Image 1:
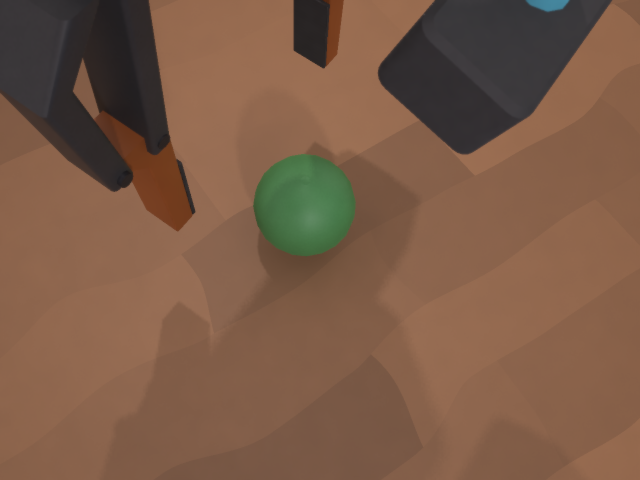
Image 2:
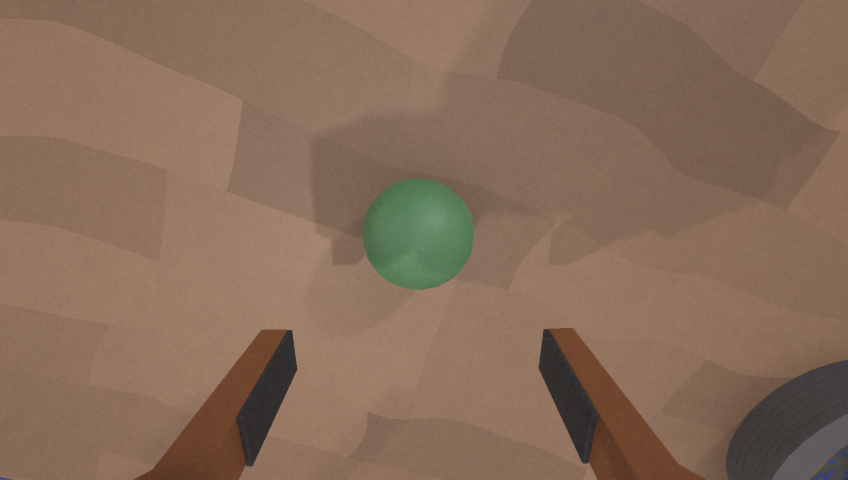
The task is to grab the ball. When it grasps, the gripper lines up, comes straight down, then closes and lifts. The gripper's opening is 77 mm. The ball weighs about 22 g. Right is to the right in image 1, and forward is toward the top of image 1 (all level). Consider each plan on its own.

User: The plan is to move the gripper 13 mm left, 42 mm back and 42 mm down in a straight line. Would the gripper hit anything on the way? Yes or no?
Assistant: Yes

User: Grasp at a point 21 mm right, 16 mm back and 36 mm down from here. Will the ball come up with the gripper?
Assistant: Yes
